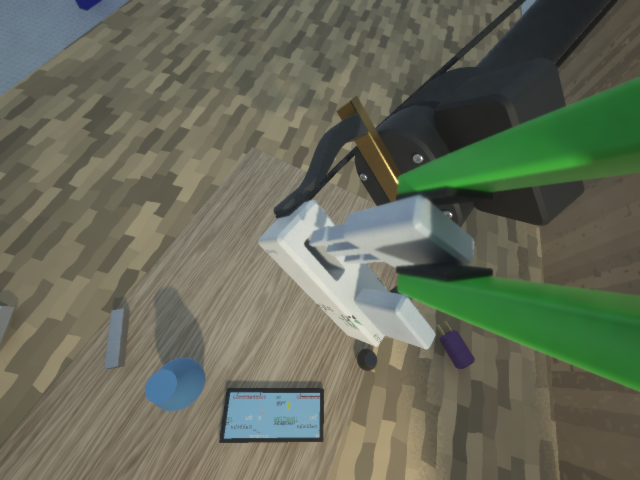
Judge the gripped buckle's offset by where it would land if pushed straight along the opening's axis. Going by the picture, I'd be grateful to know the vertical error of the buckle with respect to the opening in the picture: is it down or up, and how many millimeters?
Up, 3.6 mm

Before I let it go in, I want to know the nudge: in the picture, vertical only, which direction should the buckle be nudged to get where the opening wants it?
Down

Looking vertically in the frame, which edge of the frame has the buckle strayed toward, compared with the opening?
The top edge

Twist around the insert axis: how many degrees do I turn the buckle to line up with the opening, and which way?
21.9°, clockwise

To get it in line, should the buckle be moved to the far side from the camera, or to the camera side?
To the far side from the camera, 4.1 mm.

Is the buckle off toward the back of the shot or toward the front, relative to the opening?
Toward the front

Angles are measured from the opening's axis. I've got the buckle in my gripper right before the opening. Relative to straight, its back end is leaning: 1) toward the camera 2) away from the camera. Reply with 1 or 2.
2

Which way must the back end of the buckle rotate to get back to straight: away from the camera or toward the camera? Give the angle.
Toward the camera, 3.5°

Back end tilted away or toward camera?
away

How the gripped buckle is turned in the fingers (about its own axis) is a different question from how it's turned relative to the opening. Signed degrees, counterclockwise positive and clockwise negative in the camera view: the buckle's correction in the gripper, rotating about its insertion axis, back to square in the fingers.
24.5°

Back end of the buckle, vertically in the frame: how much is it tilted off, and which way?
3.6°, up

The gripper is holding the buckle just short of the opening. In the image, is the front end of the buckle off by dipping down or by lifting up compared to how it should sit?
down

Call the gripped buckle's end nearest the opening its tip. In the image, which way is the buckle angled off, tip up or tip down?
Tip down
